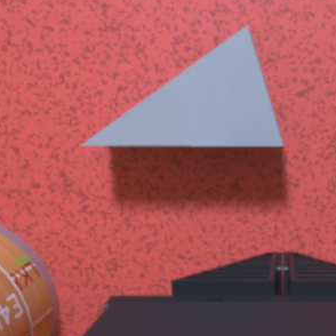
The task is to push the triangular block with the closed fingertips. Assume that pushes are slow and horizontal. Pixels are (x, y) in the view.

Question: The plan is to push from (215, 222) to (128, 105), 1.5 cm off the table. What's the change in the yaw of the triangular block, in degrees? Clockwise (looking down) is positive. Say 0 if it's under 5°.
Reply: 37
